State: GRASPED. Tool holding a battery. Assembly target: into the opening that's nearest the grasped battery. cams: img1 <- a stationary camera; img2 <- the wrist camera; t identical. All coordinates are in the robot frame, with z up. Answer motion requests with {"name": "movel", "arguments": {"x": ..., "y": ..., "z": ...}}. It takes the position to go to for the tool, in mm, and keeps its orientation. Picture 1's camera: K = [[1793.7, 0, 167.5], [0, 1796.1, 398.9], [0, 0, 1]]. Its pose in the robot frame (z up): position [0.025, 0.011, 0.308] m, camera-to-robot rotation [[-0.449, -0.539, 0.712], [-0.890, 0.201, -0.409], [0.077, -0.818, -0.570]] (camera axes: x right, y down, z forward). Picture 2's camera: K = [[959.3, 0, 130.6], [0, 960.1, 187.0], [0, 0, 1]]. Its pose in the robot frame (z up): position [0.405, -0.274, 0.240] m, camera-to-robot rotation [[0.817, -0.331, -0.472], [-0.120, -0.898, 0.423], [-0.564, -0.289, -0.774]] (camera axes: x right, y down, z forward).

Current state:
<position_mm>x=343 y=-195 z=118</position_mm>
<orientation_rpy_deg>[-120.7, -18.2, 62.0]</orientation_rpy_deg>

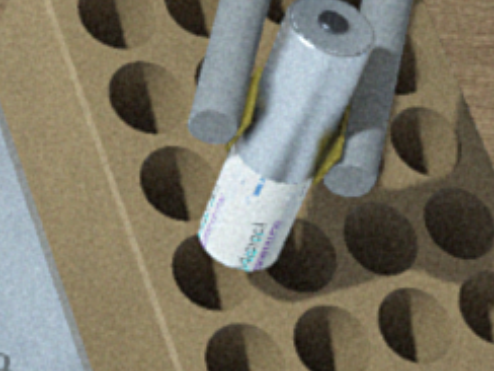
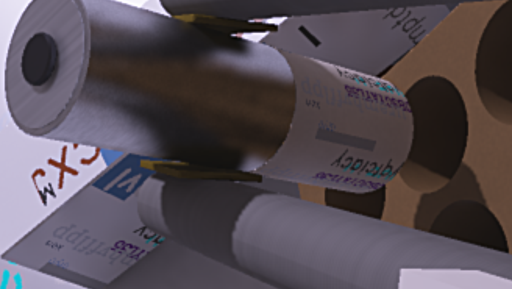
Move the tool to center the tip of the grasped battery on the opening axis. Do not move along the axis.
{"name": "movel", "arguments": {"x": 342, "y": -193, "z": 117}}
